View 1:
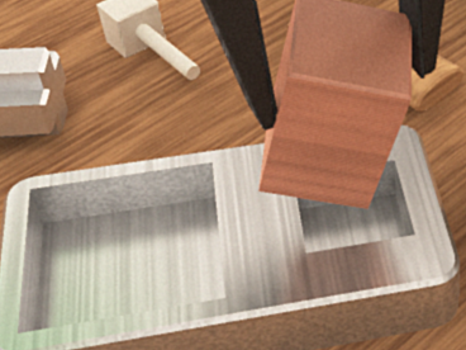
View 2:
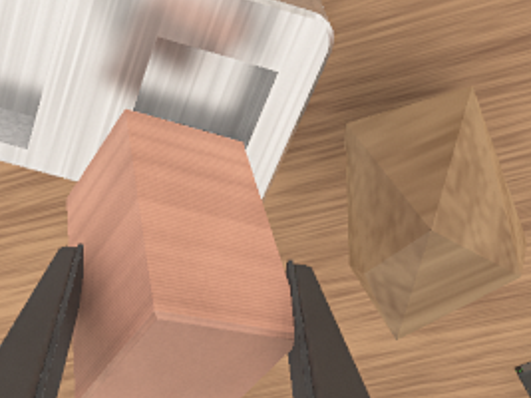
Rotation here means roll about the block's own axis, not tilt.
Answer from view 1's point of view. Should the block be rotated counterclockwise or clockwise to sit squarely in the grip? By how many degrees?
Counterclockwise, 27 degrees

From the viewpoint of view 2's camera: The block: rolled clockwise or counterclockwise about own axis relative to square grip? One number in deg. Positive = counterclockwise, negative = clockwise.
-27

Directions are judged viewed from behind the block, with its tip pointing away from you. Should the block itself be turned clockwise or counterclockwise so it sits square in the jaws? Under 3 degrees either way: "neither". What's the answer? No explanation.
Counterclockwise

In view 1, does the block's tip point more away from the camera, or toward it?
Away

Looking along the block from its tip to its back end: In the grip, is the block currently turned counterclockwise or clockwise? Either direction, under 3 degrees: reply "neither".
Counterclockwise
